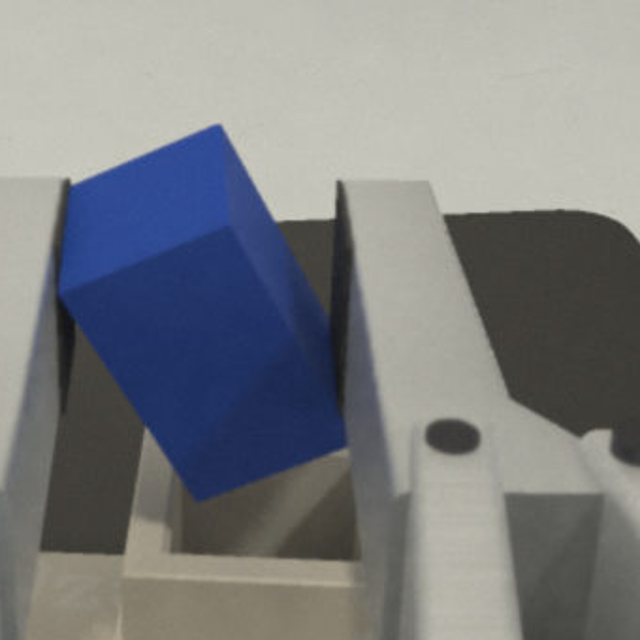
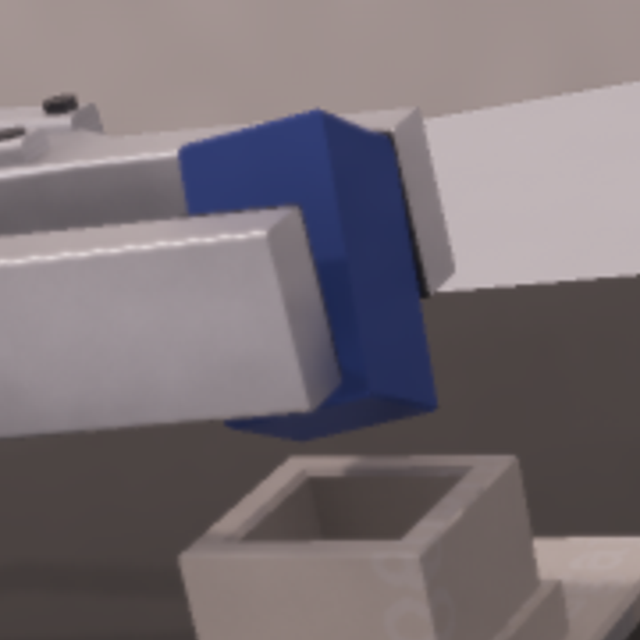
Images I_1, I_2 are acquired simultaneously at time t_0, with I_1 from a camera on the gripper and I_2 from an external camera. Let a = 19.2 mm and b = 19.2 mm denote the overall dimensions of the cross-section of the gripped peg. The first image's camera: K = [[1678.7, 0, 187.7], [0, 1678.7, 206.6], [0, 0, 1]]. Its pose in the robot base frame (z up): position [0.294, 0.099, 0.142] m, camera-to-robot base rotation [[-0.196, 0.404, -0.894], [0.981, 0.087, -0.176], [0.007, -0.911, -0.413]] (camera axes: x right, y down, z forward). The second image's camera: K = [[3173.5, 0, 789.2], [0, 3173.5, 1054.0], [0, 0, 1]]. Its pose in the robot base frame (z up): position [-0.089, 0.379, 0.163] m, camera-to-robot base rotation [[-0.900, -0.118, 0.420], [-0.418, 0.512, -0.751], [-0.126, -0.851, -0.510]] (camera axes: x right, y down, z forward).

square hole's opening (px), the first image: (268, 497)
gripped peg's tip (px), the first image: (271, 419)
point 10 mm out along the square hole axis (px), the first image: (270, 424)
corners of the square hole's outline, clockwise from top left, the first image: (182, 443), (359, 450), (365, 557), (168, 549)
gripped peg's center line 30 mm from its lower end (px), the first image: (155, 227)
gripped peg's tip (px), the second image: (334, 420)
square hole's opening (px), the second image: (350, 503)
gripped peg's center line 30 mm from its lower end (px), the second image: (290, 170)
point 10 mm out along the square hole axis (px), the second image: (334, 424)
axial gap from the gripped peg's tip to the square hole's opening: 10.6 mm
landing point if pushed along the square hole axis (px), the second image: (351, 503)
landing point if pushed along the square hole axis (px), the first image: (269, 497)
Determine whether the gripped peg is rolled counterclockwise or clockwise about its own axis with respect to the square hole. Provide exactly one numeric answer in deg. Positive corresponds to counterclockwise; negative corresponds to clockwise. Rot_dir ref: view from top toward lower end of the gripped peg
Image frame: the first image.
+3
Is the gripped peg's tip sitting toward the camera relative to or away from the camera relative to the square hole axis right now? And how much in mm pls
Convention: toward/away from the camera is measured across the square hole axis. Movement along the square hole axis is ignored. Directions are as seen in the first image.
away, 0.1 mm
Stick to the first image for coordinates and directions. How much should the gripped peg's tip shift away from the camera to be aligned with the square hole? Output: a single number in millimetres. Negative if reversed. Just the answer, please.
-0.1
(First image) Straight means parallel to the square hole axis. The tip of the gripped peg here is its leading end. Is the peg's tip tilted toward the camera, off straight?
No.
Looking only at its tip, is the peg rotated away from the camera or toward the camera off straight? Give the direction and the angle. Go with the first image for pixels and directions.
Away from the camera, 12°
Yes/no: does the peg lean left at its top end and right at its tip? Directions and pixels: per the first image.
yes
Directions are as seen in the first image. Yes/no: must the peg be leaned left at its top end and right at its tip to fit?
no
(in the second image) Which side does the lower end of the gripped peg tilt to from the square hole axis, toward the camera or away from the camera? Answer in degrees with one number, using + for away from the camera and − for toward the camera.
-28
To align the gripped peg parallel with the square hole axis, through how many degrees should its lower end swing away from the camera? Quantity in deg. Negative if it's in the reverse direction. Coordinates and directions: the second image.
+28
